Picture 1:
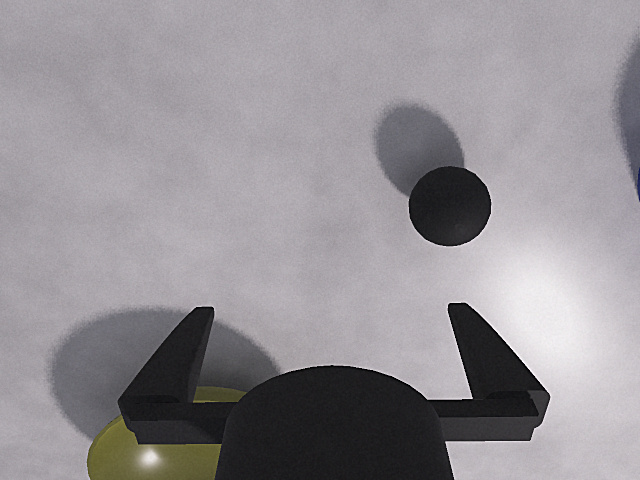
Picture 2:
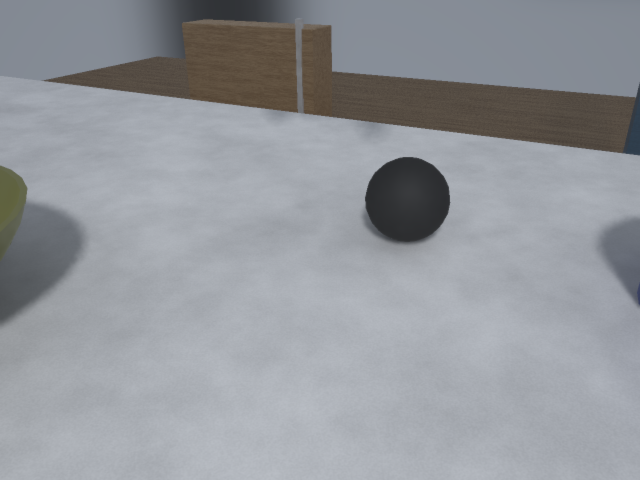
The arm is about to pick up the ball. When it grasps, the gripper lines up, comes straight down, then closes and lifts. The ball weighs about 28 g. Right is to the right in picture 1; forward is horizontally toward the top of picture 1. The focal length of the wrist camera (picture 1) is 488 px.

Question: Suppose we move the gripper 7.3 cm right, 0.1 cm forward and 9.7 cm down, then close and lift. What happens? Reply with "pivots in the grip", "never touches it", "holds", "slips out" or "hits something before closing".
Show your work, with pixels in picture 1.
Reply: Open fingertips: (385, 191) and (546, 188)
Their height above the table: 3.1 cm
Way in: clear.
The fingers overlap it by 1.0 cm from their tips.
They meet a corner or a slope.
That's too steep for friction to hold.
Answer: slips out

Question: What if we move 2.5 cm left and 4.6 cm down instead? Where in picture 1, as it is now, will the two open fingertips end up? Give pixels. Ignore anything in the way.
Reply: (178, 243) and (369, 240)

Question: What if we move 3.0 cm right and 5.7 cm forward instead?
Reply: (292, 166) and (575, 160)
